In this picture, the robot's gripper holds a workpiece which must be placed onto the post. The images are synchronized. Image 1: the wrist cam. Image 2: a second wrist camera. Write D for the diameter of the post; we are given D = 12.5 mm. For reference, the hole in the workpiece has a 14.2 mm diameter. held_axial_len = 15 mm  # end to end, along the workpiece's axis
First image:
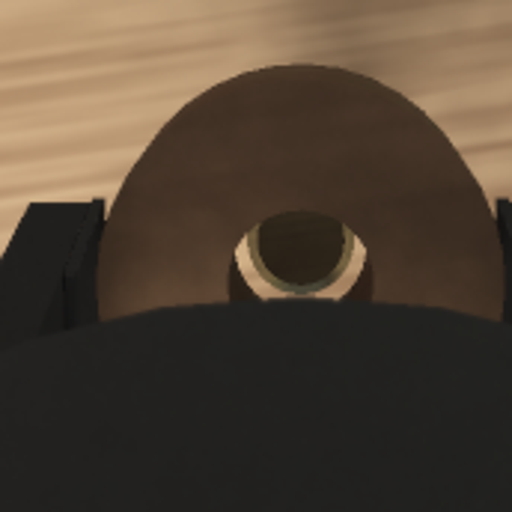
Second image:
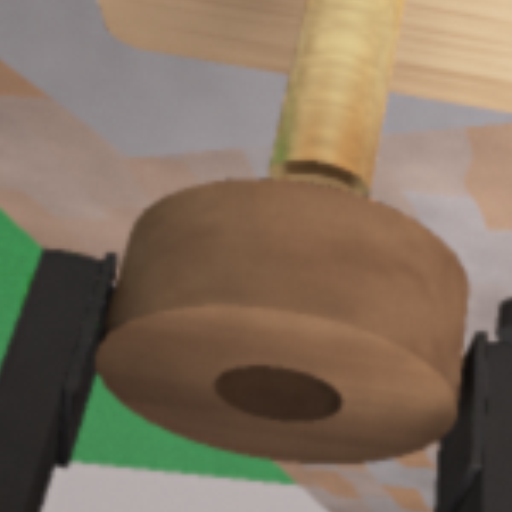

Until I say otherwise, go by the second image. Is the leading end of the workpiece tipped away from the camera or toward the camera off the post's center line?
Away

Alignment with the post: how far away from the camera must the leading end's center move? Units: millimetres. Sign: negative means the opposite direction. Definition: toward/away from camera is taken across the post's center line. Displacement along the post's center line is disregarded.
-0.1
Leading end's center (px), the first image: (300, 245)
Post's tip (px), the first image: (300, 240)
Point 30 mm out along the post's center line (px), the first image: (300, 261)
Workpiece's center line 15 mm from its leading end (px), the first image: (300, 282)
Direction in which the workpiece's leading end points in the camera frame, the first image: [0.00, -0.02, 1.00]
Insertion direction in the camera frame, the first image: [0.00, 0.14, 0.99]
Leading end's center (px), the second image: (300, 274)
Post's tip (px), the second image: (317, 192)
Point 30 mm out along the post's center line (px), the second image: (268, 437)
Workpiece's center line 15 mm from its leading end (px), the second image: (278, 392)
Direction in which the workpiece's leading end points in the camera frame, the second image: [0.08, -0.84, 0.54]
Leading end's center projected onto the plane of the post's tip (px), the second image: (317, 193)
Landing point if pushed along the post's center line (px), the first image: (300, 239)
